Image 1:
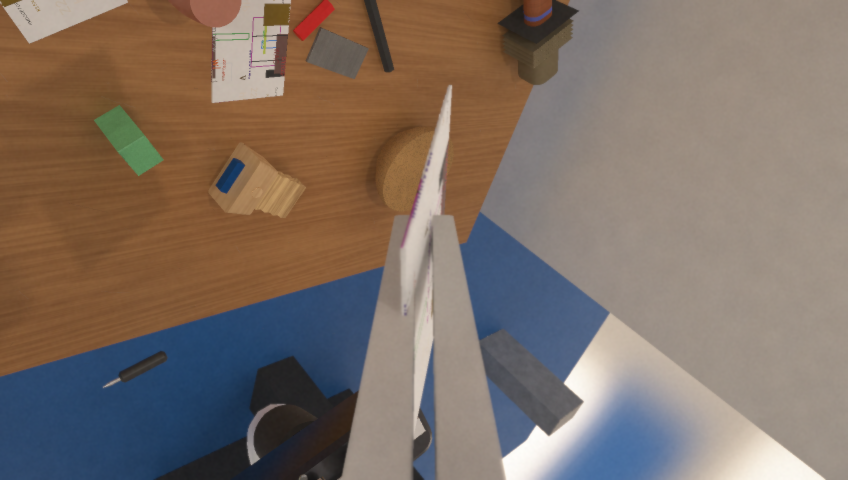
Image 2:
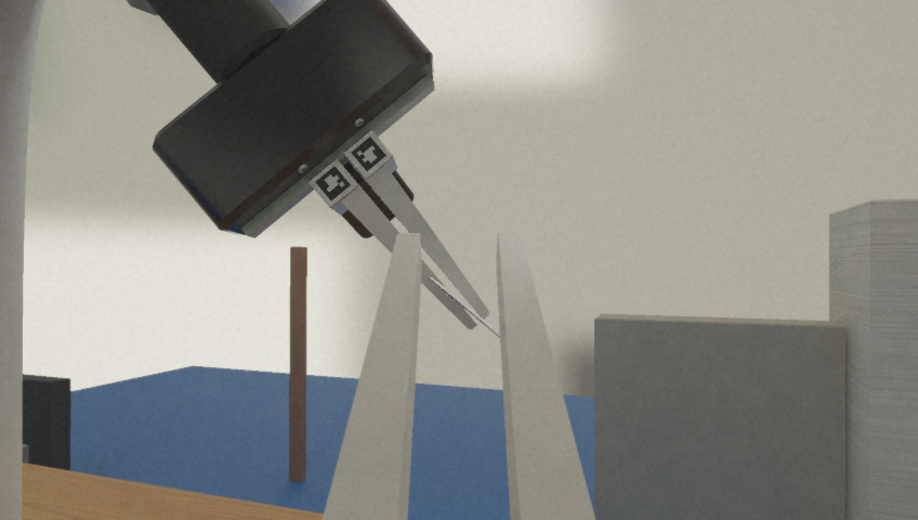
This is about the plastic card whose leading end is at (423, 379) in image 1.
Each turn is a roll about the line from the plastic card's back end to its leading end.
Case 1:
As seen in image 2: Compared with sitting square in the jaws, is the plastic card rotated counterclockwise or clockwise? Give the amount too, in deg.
10.1 degrees counterclockwise

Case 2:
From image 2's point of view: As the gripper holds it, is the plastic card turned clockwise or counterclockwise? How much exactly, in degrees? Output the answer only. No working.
10.1 degrees counterclockwise

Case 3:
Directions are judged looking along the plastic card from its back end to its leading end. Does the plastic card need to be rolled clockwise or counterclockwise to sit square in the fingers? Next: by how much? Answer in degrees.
10.1 degrees counterclockwise
